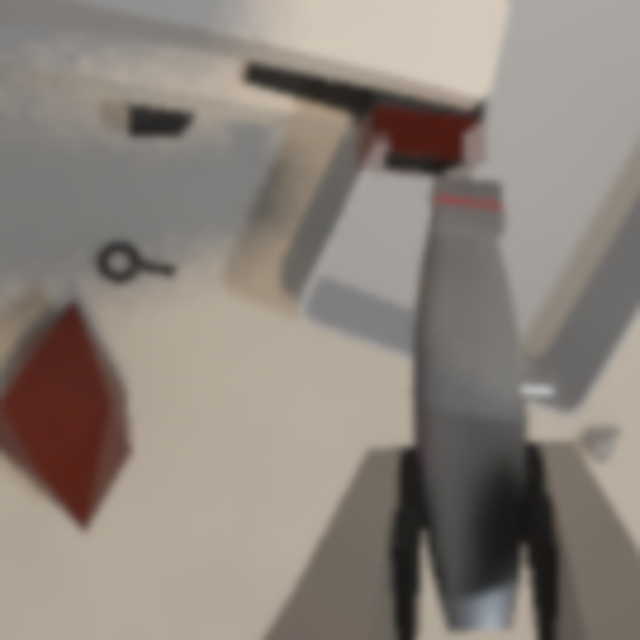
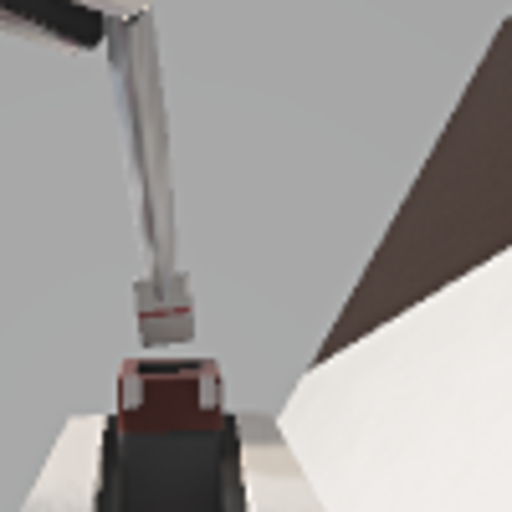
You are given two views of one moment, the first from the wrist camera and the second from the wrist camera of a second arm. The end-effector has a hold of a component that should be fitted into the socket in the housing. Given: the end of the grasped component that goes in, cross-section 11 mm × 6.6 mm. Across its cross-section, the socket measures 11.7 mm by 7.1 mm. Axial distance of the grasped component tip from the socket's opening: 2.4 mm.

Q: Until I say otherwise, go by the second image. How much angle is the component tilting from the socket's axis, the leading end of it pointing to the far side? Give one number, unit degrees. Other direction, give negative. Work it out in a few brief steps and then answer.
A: If it were straight, the component would be seen about 83° from end-on
It's seen about 85° from end-on
Its tail end leans 85 - 83 = 2° to the far side, so its leading end points to the near side
Answer: -2
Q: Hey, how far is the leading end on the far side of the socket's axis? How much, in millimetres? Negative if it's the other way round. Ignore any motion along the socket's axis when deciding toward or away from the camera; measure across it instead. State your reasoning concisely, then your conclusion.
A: The second image: leading end at [169, 341], socket at [169, 366]
The first image: leading end at [460, 185], socket at [419, 165]
Let g be the gap along the axis, d the offset away from the second image's camera, and s the offset to the right in the second image
s ≈ 0.1 mm
In the second image it looks 3.3 mm out along the axis: 0.99 g + 0.14 d = 3.3
In the first image it looks 6.3 mm across the axis (right is positive): 0.96 d - 0.27 s = 6.3
Solving: g = 2.4 mm, d = 6.6 mm
Answer: 6.6
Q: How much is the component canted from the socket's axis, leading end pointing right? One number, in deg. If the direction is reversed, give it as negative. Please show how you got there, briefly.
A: Leading end at [169, 341]
30 mm back along its center line: [140, 112]
If it were straight, that would be at [164, 109]
The difference has a component of 24.3 px left
At about 7.8 px/mm, that's 24.3 / 7.8 = 3.1 mm
Its tail end leans asin(3.1 / 30) = 6° that way, so its leading end points right
Answer: 6
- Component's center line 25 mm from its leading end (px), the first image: [467, 344]
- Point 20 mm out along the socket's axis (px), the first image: [415, 294]
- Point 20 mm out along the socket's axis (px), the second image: [165, 206]
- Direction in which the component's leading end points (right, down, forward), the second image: [0.13, 0.98, 0.18]
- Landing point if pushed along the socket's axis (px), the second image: [170, 360]
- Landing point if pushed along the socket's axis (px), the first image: [460, 170]
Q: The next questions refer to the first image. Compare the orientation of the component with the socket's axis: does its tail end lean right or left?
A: Right
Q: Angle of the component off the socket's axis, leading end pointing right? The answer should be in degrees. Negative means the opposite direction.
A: -4
